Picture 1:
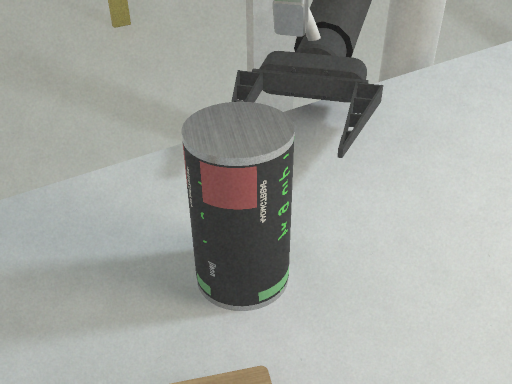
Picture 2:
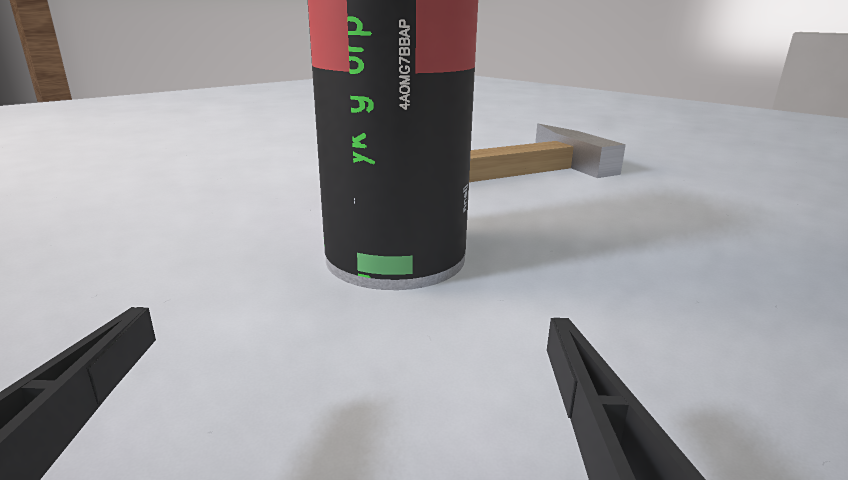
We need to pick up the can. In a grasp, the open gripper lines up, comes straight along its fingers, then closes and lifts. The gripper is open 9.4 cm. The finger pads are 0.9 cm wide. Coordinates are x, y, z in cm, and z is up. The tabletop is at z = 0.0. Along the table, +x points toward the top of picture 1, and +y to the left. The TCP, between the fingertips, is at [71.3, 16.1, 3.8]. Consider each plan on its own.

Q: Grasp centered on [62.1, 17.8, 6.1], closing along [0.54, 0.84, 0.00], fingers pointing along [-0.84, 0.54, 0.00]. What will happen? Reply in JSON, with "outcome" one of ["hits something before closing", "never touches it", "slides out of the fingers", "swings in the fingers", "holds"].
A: {"outcome": "slides out of the fingers"}

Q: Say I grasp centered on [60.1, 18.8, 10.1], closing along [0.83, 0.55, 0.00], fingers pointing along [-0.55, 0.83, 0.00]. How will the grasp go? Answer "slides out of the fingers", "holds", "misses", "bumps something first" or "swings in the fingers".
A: holds

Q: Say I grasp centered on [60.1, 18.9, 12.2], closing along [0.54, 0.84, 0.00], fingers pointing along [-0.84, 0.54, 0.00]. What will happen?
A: It's held firmly, and lifts cleanly.

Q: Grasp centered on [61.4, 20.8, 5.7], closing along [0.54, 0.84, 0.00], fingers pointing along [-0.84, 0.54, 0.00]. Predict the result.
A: A finger hits the can on the way in.

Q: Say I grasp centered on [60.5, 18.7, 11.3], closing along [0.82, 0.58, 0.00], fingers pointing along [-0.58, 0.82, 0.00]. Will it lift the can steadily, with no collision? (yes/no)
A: yes

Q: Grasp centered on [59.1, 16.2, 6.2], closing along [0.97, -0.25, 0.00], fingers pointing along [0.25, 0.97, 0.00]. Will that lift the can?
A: No
